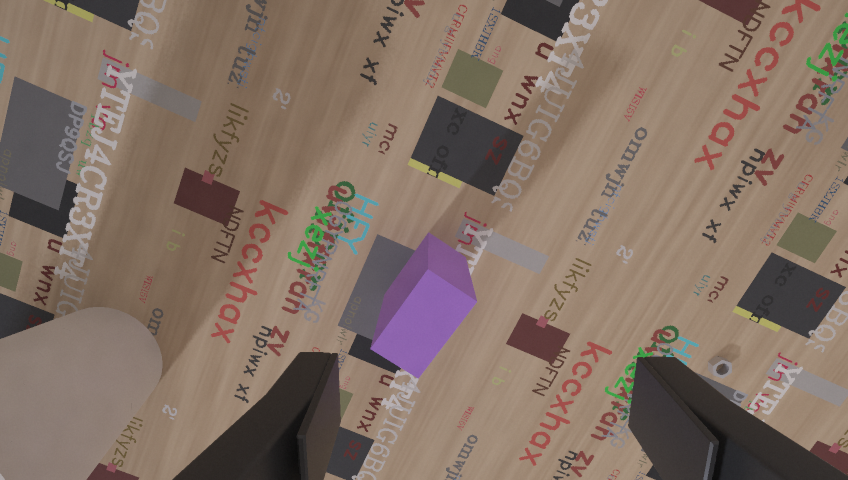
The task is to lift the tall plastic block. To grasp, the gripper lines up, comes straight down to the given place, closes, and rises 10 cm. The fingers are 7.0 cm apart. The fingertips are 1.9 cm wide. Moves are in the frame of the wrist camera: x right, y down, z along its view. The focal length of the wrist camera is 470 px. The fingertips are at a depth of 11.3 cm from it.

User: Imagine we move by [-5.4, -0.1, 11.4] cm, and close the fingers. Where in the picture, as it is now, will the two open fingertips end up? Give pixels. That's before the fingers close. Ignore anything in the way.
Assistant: [271, 312] and [415, 314]

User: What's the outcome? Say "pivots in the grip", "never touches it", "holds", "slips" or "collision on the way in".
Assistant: collision on the way in
